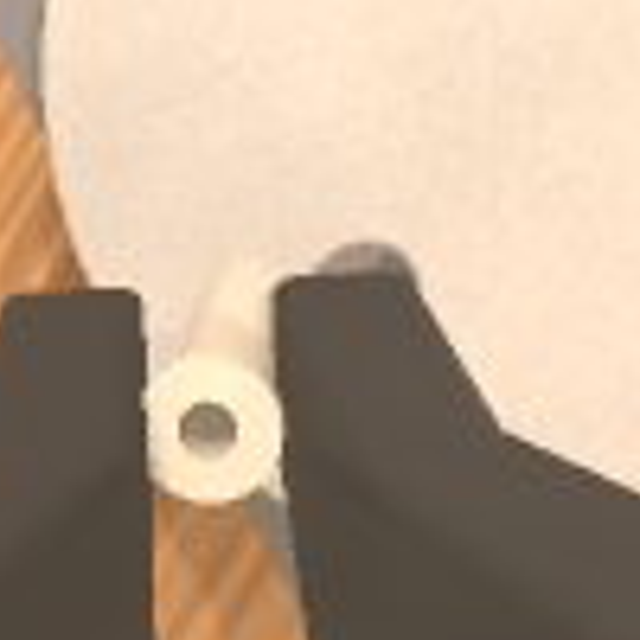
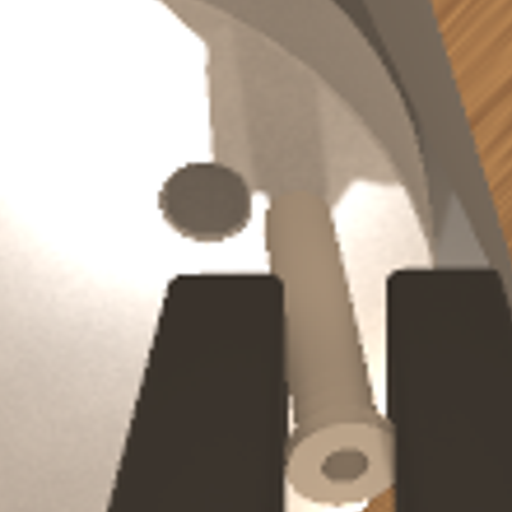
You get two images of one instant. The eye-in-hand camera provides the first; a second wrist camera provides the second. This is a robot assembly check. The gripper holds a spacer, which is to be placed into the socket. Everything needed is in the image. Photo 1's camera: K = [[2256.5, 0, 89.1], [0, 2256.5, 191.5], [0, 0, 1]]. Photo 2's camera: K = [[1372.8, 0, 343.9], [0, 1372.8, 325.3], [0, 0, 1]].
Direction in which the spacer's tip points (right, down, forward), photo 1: [0.15, -0.19, 0.97]
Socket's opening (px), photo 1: x=365, y=297
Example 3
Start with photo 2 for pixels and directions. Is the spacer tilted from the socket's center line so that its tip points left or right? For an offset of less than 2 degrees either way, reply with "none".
Left
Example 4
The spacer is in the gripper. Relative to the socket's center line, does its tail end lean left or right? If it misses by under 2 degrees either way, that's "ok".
Right
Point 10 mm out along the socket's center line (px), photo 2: x=200, y=258
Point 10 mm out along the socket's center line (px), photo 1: x=378, y=338
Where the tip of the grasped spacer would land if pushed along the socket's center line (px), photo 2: x=297, y=208
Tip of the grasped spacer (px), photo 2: x=297, y=220
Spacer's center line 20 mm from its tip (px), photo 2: x=323, y=354
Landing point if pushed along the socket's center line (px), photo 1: x=249, y=293
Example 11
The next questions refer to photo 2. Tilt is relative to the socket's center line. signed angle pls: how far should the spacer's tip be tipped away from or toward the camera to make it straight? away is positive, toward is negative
+3°
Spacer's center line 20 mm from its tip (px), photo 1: x=227, y=373
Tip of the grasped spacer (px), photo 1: x=250, y=303
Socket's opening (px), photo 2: x=206, y=203
